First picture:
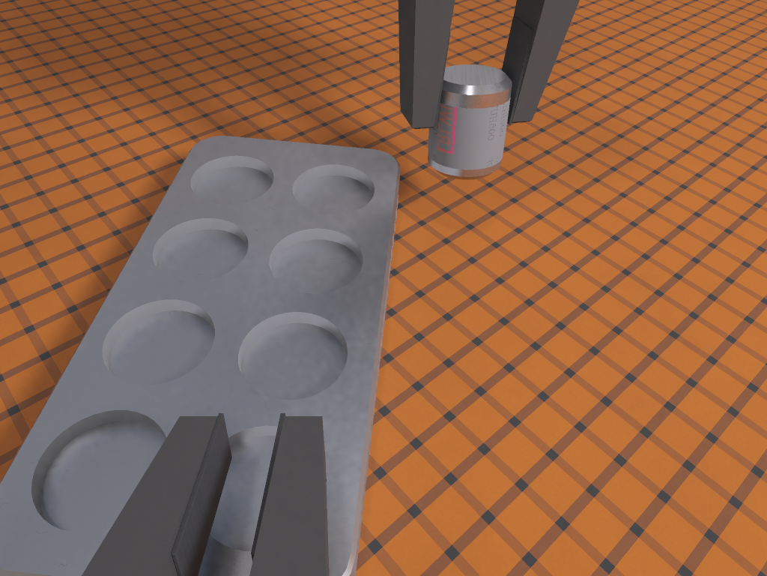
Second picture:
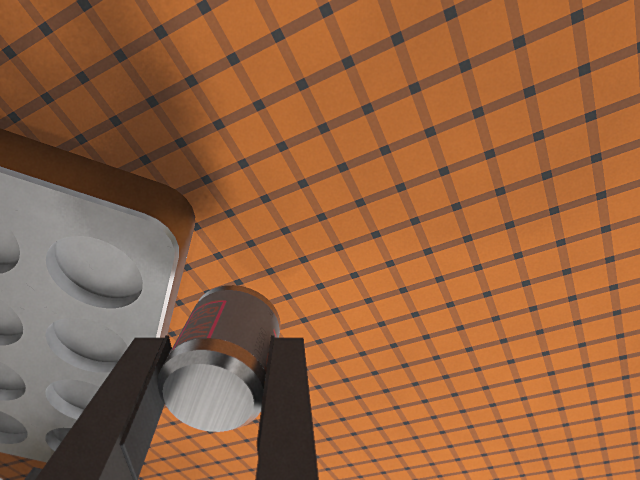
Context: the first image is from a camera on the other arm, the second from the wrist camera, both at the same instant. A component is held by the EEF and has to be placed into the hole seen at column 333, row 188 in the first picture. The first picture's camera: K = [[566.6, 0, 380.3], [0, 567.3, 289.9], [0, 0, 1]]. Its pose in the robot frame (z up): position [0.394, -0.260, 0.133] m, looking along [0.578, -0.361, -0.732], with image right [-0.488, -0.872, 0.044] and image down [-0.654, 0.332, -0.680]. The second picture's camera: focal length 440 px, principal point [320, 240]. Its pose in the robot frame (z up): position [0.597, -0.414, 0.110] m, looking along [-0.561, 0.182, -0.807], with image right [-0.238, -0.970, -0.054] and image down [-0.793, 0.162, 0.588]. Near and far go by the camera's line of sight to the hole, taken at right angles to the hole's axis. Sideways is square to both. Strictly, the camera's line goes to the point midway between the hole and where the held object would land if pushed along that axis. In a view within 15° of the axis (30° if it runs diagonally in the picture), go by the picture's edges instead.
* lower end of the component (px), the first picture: [463, 165]
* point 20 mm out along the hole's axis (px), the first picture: [332, 135]
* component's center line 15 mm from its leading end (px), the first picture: [467, 121]
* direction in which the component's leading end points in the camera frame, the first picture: [0.01, 0.79, 0.62]
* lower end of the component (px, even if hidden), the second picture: [238, 318]
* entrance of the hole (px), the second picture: [94, 274]
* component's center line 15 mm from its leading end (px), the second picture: [225, 354]
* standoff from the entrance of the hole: 0.8 cm
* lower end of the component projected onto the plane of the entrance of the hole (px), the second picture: [244, 298]
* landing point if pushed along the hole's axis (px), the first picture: [460, 185]
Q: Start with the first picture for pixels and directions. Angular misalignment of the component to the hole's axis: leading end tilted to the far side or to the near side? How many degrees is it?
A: near side, 9 deg
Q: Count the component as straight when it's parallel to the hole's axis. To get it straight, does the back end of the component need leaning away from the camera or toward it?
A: Toward the camera
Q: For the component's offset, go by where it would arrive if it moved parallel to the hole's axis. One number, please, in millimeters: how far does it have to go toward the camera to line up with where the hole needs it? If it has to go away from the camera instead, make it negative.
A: +7 mm
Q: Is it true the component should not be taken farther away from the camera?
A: Yes
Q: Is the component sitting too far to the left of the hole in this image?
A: No
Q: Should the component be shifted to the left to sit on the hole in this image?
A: Yes
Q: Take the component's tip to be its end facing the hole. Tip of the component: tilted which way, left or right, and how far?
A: 4° to the right
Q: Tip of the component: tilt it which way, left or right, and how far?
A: 4° to the left
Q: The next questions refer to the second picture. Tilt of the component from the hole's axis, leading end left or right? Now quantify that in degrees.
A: right, 5 deg
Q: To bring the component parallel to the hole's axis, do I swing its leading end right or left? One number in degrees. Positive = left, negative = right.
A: 5
